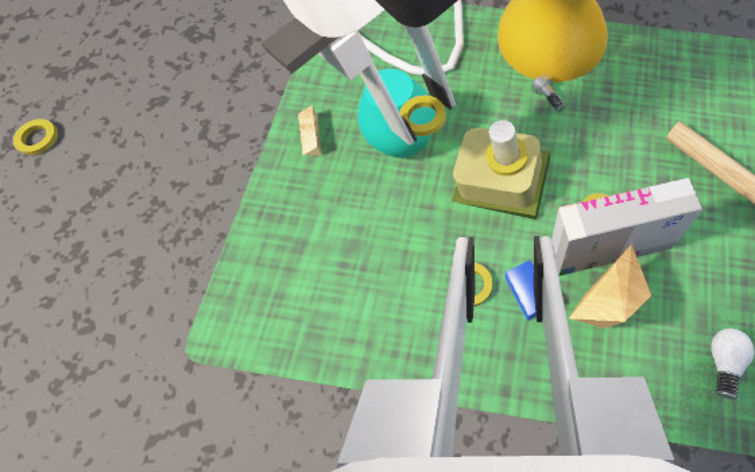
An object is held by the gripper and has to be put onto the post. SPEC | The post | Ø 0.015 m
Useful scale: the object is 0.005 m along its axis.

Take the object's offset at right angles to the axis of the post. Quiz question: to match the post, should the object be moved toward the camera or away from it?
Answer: Toward it
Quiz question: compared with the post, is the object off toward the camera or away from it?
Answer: Away from it
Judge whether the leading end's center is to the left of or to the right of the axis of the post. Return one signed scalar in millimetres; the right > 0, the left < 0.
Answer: -40.6
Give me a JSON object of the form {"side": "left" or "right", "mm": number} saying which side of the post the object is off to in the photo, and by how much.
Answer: {"side": "left", "mm": 40.6}
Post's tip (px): [501, 131]
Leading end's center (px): [423, 118]
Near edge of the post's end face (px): [505, 141]
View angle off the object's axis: 38 deg
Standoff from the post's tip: 9.8 mm
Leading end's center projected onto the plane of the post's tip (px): [427, 127]
